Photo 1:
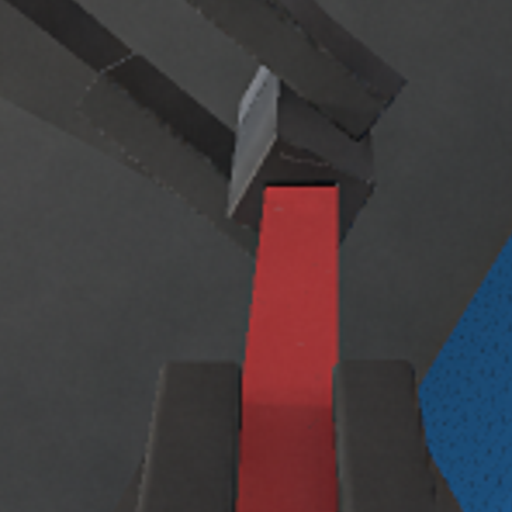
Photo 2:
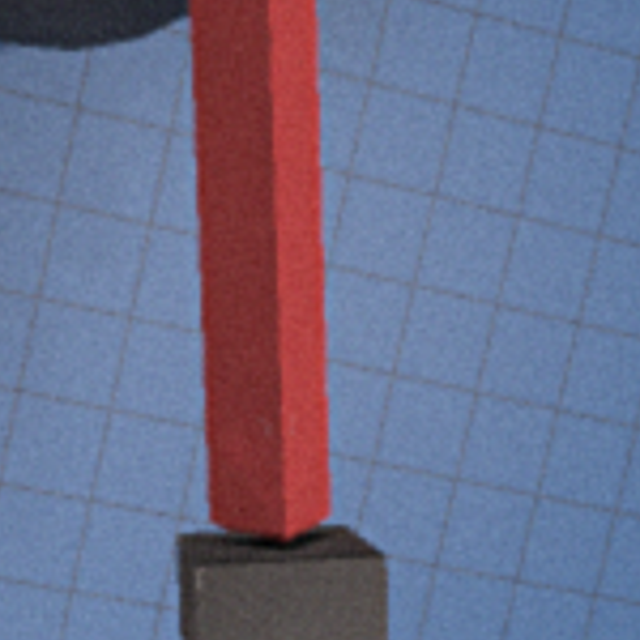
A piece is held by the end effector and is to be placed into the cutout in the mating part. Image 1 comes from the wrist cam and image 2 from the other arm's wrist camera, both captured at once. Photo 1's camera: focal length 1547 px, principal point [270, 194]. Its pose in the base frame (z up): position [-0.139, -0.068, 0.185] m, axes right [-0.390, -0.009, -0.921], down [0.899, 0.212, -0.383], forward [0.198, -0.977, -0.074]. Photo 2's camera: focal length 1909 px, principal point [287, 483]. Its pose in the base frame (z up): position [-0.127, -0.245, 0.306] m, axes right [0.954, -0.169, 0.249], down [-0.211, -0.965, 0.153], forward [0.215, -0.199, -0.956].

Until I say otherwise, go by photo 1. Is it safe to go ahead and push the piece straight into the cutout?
Yes. It's lined up and straight, so slide it straight in.
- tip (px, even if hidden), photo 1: [301, 204]
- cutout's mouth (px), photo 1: [301, 202]
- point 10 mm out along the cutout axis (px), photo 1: [300, 230]
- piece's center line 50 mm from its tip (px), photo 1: [292, 371]
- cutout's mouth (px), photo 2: [276, 541]
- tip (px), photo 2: [275, 531]
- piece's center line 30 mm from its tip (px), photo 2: [262, 139]
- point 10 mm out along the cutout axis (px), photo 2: [272, 413]
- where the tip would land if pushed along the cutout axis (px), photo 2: [275, 541]
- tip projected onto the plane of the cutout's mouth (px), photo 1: [301, 202]
